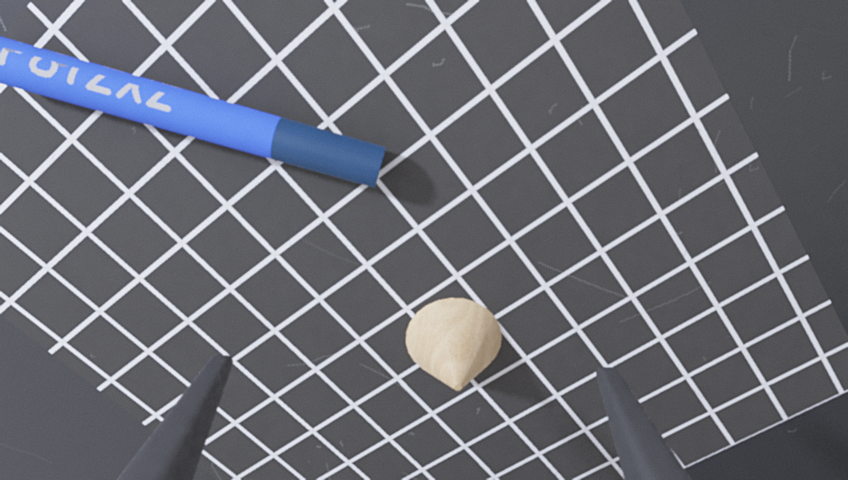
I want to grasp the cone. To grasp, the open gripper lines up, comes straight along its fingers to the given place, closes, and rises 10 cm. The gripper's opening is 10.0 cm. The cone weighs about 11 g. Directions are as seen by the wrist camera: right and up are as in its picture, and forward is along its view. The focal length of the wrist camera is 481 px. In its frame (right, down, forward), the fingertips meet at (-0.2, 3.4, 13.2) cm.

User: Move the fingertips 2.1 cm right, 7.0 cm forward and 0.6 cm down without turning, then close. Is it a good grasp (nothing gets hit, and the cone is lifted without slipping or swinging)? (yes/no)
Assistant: no

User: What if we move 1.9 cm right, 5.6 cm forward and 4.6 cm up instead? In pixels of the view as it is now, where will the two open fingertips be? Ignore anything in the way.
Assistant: (339, 204) and (595, 213)

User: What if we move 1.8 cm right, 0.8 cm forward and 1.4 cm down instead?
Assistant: (306, 399) and (647, 409)

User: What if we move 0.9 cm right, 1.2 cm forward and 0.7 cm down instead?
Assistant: (279, 374) and (612, 384)

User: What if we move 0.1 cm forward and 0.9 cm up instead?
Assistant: (234, 325) and (595, 336)

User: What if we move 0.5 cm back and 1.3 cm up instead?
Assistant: (224, 314) and (604, 326)

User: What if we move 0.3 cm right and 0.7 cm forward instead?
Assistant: (254, 353) and (599, 363)

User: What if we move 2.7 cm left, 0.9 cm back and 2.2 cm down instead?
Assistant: (113, 452) and (502, 463)
